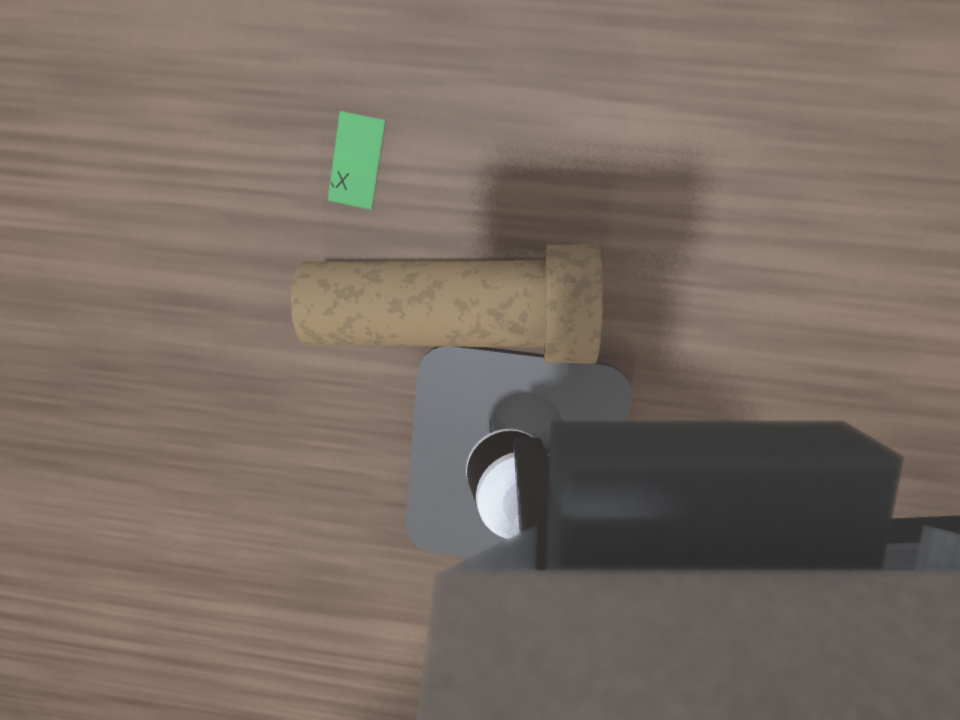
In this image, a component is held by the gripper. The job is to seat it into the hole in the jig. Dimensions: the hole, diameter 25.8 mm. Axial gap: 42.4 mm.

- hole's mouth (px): [526, 427]
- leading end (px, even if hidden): [504, 464]
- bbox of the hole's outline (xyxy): [489, 392, 562, 460]
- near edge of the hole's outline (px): [529, 392]
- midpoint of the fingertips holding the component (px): [525, 487]
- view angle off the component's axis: 26 deg
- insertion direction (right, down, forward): [0.10, -0.25, 0.96]
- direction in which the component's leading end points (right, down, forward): [-0.17, -0.23, 0.96]
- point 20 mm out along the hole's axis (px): [524, 449]
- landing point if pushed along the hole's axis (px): [511, 415]
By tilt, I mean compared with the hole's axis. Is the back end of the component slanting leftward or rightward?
It slants rightward.
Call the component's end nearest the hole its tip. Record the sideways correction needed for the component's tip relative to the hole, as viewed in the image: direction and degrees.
Right, 15°
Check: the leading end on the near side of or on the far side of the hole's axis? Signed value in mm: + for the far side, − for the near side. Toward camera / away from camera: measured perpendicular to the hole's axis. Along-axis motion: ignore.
-4
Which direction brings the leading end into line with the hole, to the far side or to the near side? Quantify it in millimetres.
far side, 4 mm
